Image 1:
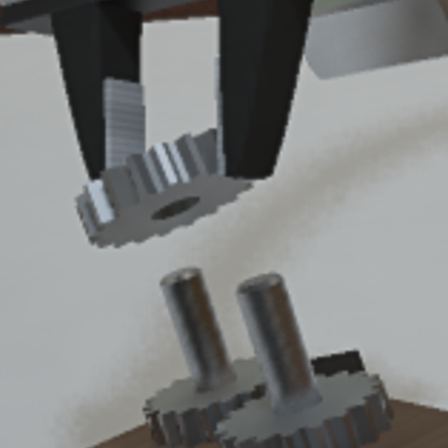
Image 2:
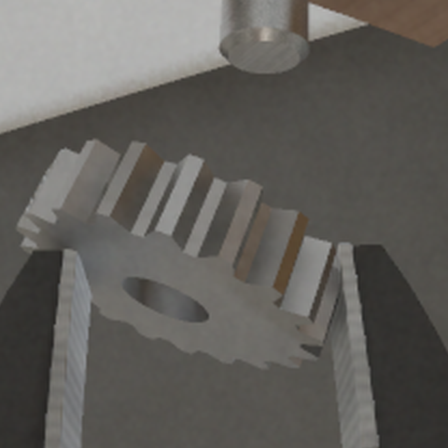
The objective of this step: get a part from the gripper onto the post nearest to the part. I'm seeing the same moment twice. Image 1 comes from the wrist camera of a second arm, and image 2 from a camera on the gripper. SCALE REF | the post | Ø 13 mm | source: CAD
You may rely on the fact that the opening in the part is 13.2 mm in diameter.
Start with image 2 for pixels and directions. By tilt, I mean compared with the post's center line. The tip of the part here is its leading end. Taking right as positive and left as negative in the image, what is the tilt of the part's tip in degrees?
17°
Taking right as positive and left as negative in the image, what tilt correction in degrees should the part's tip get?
-17°
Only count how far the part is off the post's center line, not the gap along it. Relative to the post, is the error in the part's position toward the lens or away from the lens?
Away from the lens
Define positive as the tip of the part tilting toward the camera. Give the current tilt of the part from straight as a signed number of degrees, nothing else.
-13
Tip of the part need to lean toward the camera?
Yes
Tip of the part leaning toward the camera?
No
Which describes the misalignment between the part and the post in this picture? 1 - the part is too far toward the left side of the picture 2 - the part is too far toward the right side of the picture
1
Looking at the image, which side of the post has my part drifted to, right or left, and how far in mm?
Left, 9 mm
